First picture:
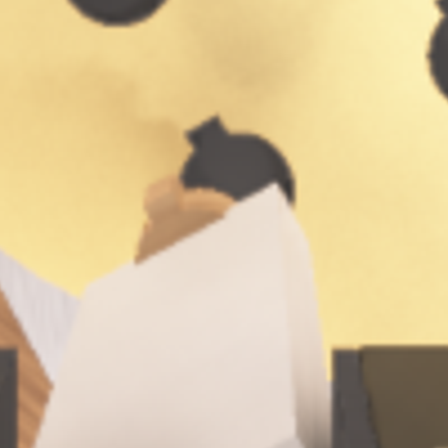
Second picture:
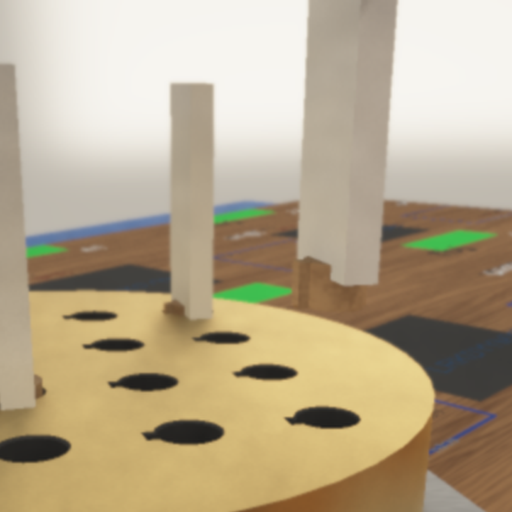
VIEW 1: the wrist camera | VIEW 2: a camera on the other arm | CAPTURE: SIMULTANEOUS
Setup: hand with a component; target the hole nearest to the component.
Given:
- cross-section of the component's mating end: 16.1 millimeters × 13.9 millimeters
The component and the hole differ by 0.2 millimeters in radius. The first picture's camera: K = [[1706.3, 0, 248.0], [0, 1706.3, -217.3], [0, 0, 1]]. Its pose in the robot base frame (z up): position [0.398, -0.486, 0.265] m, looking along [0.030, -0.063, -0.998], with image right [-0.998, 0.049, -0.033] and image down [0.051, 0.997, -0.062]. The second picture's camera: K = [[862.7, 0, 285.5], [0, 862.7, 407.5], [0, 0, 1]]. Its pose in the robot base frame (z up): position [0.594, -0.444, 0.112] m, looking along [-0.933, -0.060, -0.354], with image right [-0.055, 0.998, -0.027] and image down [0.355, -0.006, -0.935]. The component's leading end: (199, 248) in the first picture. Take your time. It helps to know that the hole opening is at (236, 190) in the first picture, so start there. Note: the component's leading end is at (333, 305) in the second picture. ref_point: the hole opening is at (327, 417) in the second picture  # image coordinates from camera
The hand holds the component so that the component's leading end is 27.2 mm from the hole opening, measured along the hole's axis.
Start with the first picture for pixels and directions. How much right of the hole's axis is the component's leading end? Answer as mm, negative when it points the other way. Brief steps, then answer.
Tip at (199, 248), hole at (236, 190)
Gap along the axis ≈ 27.2 mm
Pushed straight in, it lands at (205, 191)
Its miss has a component of 31.6 px left
Scale that way ≈ 7.64 px/mm
Offset = 31.6 / 7.64 = 4.1 mm
So: -4.1
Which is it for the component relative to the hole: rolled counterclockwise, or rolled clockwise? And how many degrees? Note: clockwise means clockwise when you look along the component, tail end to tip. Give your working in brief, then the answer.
Across its tip, its midline runs from (149, 275) to (249, 221)
Matched to the hole, that would run from (149, 275) to (249, 221)
So it's rolled about 0°
So: 0 deg
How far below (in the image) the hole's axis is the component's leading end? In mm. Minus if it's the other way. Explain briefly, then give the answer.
Tip at (199, 248), hole at (236, 190)
Gap along the axis ≈ 27.2 mm
Pushed straight in, it lands at (205, 191)
Its miss has a component of 1.2 px down in the image
Scale that way ≈ 7.64 px/mm
Offset = 1.2 / 7.64 = 0.2 mm
So: 0.2
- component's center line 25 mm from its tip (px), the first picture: (192, 315)
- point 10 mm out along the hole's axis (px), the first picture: (236, 209)
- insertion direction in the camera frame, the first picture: [0.00, 0.00, 1.00]
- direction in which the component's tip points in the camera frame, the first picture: [0.00, 0.00, 1.00]
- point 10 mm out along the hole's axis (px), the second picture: (329, 375)
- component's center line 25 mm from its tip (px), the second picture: (340, 186)
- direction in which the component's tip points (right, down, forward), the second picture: [-0.04, 0.94, 0.33]
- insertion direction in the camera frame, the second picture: [-0.04, 0.94, 0.33]
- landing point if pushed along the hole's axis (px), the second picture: (326, 423)
